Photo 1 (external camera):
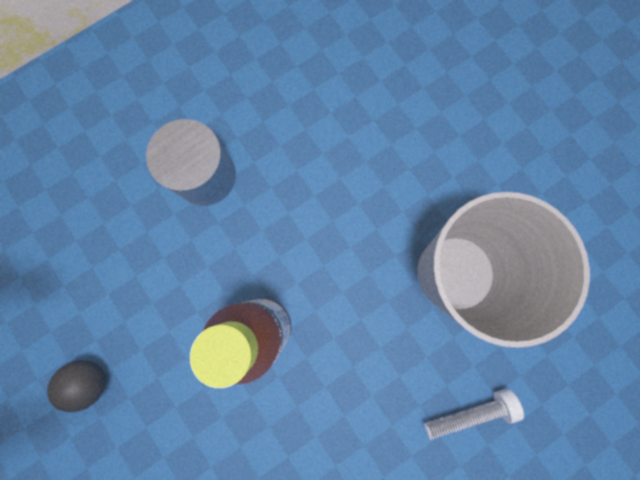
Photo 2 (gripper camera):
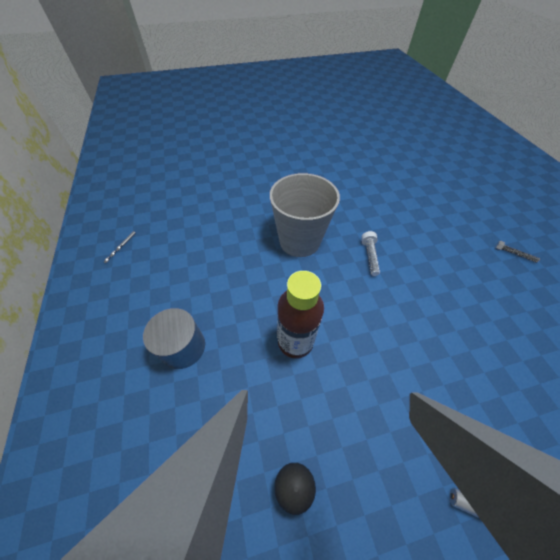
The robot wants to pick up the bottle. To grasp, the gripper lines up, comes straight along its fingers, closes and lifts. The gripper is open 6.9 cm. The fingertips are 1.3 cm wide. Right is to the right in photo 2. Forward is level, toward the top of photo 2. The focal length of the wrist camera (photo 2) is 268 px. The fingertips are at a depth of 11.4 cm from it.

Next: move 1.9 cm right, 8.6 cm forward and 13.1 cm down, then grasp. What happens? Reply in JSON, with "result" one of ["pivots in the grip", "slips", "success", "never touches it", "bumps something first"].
{"result": "bumps something first"}
